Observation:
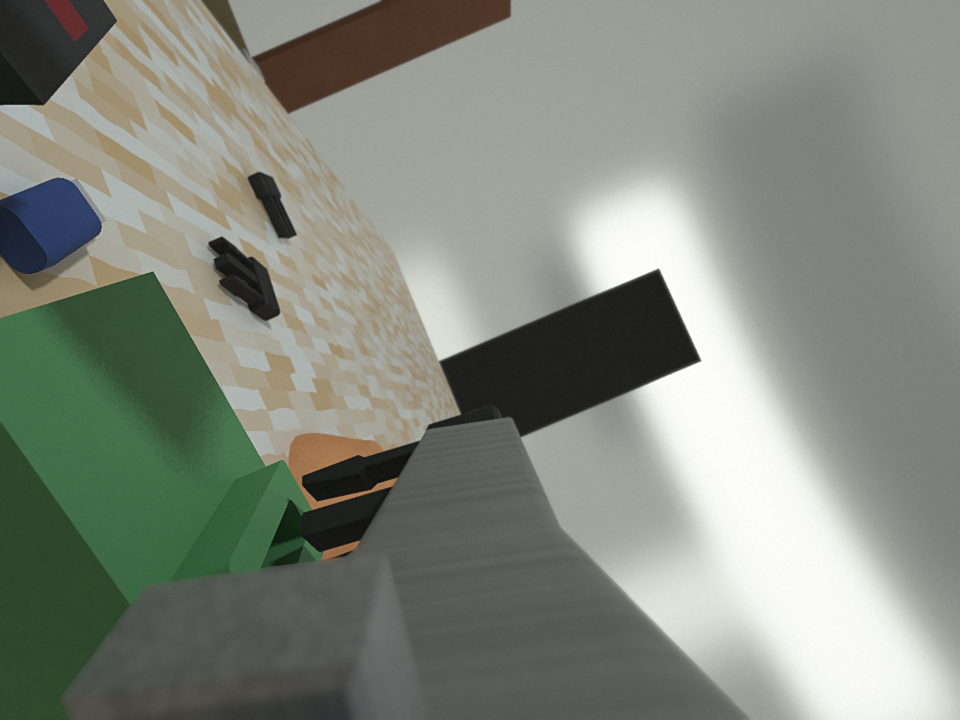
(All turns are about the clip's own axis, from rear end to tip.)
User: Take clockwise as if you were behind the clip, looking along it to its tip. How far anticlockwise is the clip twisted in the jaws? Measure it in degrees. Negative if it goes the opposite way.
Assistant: 28
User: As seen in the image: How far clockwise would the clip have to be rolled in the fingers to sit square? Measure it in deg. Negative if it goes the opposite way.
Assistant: 28
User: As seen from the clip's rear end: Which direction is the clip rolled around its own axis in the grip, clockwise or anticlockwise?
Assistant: Anticlockwise
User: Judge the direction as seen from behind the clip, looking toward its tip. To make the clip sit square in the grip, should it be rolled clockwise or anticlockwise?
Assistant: Clockwise
